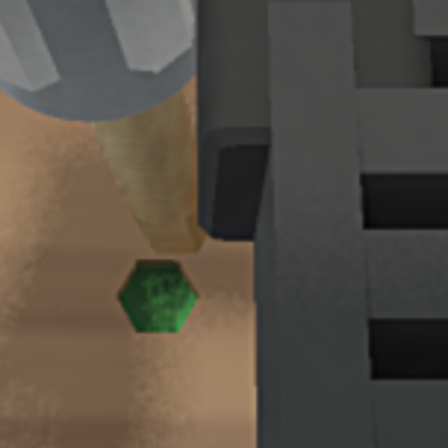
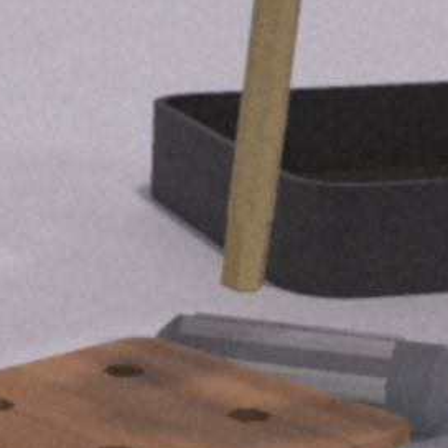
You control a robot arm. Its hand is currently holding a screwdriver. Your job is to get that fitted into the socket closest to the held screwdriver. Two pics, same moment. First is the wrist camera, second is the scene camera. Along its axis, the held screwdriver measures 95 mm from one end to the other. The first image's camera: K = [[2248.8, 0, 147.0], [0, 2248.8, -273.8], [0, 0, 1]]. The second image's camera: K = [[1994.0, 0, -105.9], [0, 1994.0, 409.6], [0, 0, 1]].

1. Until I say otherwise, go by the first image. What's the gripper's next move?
Tilt the screwdriver's back end 6° to the right, pivoting on its bottom. Shift the screwdriver 1 mm to the left and 1 mm toward the bottom of the picture. Then slide it straight in.
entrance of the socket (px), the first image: (157, 296)
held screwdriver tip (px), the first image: (176, 219)
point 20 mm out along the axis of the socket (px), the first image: (158, 233)
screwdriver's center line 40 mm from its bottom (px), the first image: (111, 36)
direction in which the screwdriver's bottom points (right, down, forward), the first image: [0.10, 0.45, 0.89]
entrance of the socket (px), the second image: (249, 415)
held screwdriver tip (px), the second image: (241, 286)
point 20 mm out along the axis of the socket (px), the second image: (256, 276)
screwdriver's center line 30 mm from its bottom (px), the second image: (268, 71)
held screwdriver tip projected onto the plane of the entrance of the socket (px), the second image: (235, 414)
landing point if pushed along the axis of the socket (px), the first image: (174, 278)
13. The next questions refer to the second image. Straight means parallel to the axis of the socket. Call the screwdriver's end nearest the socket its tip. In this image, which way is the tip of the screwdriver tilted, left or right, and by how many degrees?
Left, 4 degrees
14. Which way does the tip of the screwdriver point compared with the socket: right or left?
Left
